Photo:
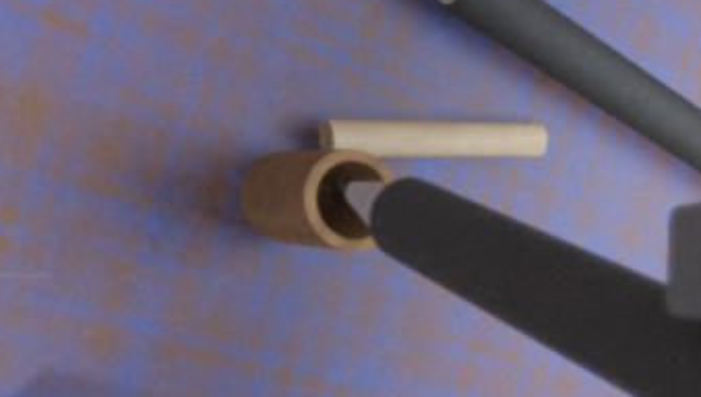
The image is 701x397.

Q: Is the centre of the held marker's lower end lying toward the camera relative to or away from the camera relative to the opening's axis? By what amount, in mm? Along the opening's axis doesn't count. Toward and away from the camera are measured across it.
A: toward, 4.9 mm
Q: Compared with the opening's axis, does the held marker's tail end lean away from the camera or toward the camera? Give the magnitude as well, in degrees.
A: toward, 3°
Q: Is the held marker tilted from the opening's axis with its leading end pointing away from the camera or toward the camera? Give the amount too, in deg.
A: away, 3°
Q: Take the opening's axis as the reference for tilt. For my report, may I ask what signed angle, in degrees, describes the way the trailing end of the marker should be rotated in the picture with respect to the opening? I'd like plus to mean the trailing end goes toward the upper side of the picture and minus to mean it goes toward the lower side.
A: +10°
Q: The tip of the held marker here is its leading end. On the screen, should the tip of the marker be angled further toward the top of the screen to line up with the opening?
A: No
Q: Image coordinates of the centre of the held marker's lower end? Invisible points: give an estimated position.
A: x=341, y=185
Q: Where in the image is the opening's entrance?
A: x=354, y=200
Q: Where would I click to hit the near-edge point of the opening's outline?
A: x=315, y=199
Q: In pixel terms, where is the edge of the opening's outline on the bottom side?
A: x=355, y=240
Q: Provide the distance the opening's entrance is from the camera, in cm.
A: 21.8 cm
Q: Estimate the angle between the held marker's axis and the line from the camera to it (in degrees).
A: 22°
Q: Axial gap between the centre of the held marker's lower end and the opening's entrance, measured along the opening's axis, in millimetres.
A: 6.2 mm
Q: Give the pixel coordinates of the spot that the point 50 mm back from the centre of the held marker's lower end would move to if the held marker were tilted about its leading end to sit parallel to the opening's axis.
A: x=493, y=188
